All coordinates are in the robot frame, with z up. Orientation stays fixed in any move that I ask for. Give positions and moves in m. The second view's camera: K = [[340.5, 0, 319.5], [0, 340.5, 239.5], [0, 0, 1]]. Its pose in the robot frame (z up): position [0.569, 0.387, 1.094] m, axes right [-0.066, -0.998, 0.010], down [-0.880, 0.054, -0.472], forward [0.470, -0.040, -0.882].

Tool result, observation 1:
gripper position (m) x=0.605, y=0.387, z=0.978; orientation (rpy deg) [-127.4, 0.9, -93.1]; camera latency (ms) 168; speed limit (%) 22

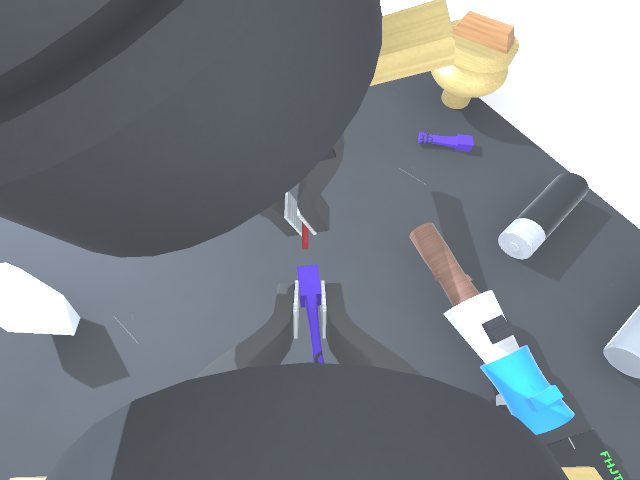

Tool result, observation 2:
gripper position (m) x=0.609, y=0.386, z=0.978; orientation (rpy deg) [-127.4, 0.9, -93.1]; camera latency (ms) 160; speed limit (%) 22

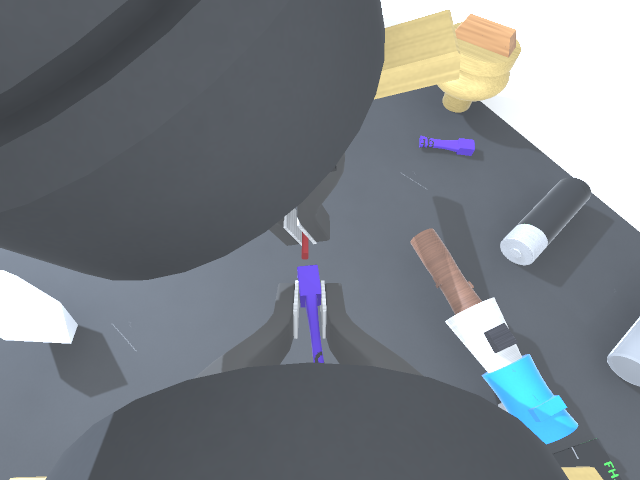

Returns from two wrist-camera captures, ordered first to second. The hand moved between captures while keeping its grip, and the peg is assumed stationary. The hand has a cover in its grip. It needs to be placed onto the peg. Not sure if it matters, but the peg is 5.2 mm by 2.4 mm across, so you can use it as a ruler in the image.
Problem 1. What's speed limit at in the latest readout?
22%
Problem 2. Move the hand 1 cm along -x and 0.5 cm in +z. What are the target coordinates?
x=0.599, y=0.386, z=0.983
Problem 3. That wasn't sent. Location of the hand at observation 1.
x=0.605, y=0.387, z=0.978
